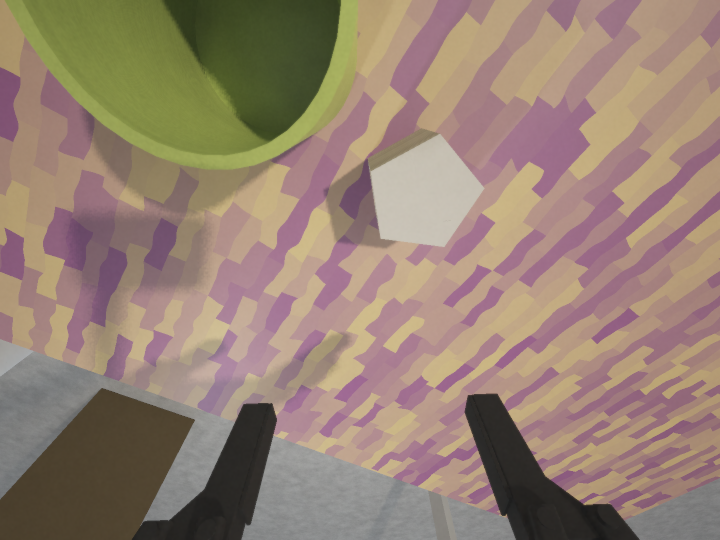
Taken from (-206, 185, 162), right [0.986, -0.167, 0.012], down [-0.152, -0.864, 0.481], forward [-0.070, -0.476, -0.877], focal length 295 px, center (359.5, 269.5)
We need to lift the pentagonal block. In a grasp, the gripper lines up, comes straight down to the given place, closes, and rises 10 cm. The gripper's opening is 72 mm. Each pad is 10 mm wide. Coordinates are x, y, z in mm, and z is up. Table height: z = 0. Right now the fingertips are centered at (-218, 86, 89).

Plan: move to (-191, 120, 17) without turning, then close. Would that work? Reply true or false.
false

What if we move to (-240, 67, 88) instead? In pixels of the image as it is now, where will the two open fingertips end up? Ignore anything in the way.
(238, 443) and (410, 436)

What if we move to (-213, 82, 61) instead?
(301, 362) and (456, 356)
